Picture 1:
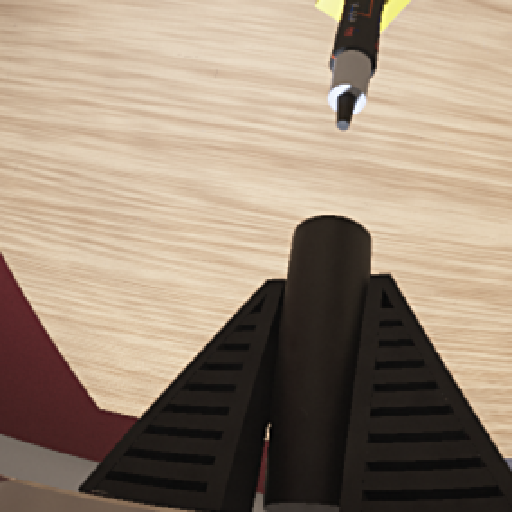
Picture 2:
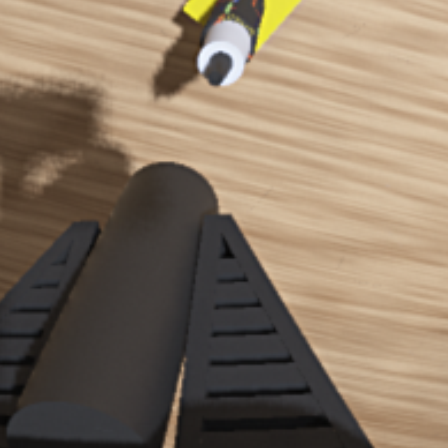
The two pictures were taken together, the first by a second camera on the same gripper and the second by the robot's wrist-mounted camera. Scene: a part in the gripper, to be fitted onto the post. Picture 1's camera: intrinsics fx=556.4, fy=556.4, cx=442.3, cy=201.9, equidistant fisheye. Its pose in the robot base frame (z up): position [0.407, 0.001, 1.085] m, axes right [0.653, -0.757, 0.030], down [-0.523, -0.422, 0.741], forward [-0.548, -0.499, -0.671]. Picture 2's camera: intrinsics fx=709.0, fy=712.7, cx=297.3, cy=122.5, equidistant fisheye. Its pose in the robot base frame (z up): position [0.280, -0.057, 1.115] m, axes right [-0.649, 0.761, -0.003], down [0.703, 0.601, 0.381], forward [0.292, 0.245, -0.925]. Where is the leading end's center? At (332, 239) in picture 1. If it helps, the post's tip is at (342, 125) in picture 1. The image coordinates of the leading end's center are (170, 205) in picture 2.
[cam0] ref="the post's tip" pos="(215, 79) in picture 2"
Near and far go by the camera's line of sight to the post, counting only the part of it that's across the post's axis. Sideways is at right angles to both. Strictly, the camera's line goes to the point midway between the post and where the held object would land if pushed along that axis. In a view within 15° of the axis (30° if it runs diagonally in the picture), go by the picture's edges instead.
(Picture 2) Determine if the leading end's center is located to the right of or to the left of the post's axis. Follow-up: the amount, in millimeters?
left, 0.3 mm

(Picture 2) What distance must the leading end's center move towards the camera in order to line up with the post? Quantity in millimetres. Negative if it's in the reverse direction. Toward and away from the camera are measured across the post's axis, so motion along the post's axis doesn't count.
6.9

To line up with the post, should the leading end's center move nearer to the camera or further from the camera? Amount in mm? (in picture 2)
nearer, 6.9 mm

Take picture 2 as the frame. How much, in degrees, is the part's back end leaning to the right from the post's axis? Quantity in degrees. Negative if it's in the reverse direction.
-1

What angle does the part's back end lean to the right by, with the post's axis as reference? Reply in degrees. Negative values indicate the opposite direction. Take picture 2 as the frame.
-1
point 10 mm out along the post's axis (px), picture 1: (338, 152)
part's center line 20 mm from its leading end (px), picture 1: (324, 333)
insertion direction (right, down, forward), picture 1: [-0.03, -0.74, 0.67]
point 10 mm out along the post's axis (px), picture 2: (209, 96)
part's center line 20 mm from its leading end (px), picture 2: (142, 280)
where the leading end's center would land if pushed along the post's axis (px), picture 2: (203, 108)
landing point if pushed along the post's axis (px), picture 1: (350, 105)
